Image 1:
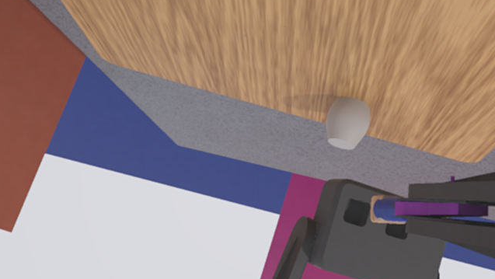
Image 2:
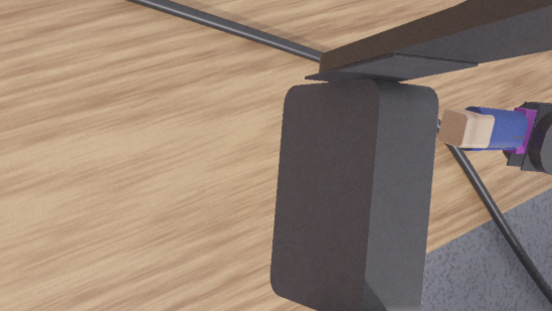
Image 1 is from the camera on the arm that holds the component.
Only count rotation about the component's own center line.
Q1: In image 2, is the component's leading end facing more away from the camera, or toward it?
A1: Toward

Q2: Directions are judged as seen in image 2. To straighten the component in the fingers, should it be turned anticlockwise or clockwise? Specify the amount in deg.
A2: 0 degrees
